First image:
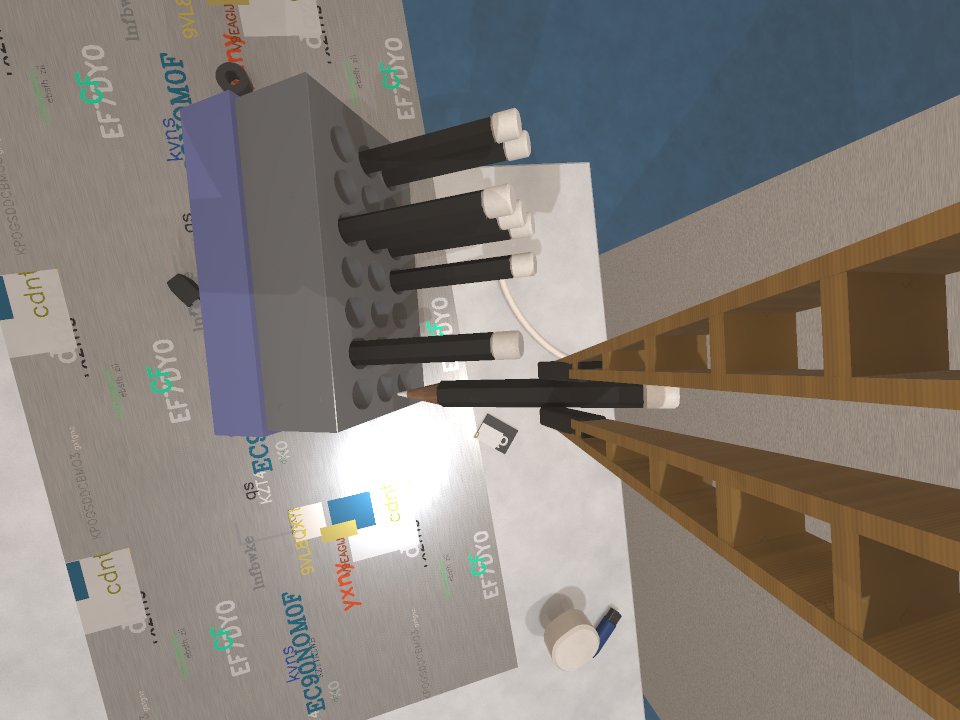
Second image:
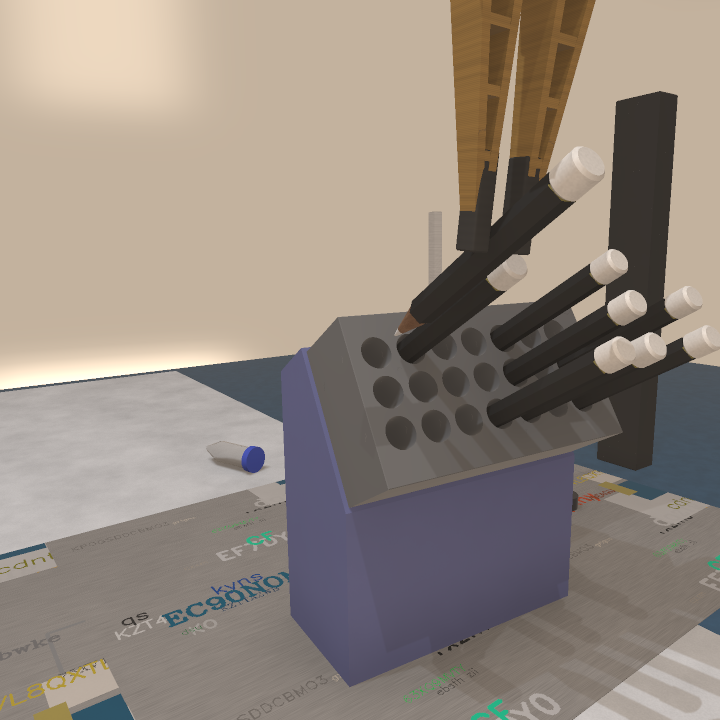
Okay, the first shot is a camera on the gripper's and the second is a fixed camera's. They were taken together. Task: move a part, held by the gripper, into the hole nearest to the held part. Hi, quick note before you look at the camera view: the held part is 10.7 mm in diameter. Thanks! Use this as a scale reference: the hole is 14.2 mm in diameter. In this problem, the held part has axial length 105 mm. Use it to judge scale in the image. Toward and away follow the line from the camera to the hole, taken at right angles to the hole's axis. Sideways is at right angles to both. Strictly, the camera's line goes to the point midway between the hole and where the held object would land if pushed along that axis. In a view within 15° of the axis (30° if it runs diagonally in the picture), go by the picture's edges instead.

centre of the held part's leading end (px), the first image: [398, 394]
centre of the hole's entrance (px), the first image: [362, 393]
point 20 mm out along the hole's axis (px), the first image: [402, 392]
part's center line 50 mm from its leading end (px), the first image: [513, 393]
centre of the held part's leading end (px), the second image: [395, 335]
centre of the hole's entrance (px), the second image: [376, 352]
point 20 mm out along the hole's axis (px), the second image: [399, 332]
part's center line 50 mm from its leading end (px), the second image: [467, 270]
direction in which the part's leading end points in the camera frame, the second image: [-0.42, 0.38, 0.82]
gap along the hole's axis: 18 mm
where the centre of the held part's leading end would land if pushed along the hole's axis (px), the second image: [375, 352]
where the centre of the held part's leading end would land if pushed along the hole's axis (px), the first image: [363, 394]
